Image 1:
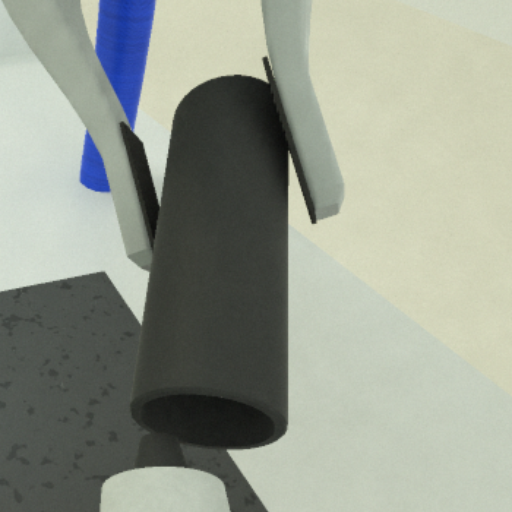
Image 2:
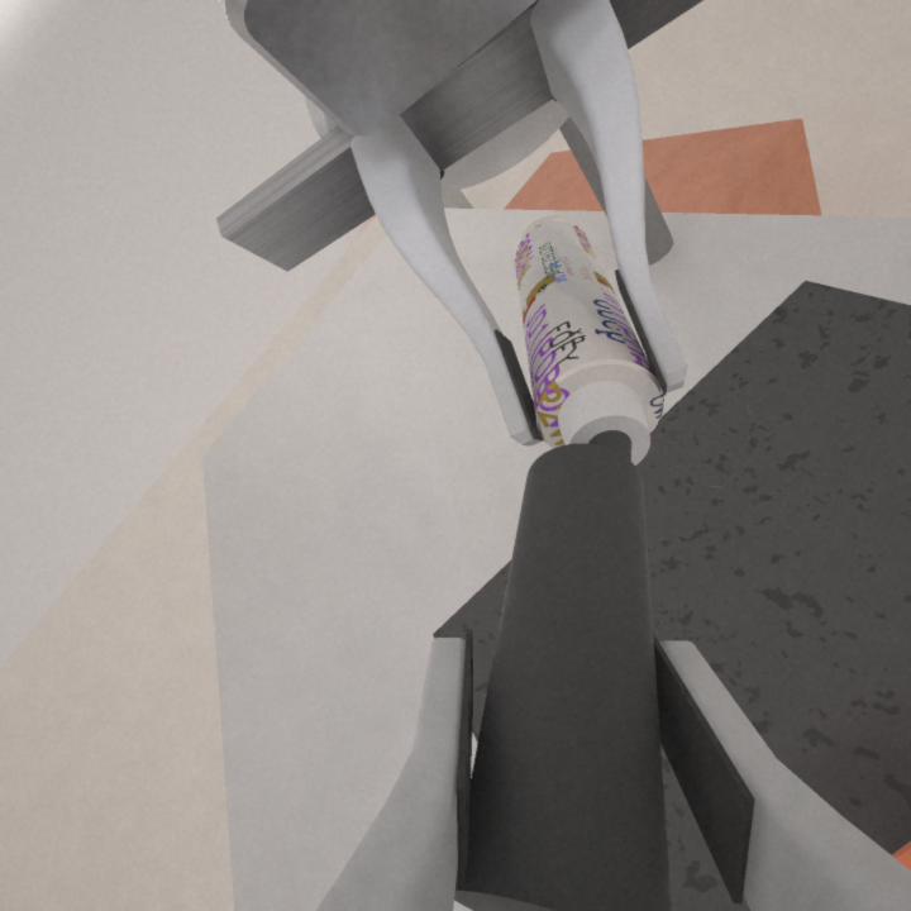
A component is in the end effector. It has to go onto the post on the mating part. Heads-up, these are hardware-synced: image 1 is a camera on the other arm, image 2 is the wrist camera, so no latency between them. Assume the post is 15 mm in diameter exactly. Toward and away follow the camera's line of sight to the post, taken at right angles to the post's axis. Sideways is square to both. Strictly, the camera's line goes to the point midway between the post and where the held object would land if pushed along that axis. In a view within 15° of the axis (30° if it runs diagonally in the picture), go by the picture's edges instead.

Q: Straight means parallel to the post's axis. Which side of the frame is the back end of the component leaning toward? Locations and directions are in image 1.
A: Right

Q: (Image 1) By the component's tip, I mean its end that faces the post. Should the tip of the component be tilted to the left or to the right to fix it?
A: The tip should be tilted to the right.

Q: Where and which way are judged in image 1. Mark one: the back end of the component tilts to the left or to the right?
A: right

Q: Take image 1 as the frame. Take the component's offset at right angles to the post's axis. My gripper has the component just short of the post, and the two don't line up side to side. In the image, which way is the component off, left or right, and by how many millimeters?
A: Right, 5.5 mm

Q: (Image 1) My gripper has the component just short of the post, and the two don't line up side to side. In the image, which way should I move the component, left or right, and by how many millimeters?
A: Left, 5.5 mm

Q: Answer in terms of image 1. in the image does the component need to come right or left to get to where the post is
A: left

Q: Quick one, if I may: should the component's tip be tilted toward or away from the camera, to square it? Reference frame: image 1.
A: Toward
